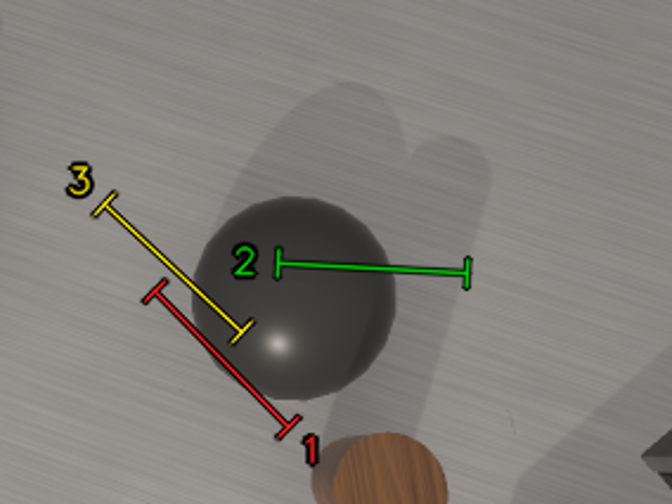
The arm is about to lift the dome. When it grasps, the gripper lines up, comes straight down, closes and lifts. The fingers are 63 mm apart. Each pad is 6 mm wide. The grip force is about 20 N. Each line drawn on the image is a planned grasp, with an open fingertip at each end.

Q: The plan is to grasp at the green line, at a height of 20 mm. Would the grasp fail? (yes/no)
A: yes
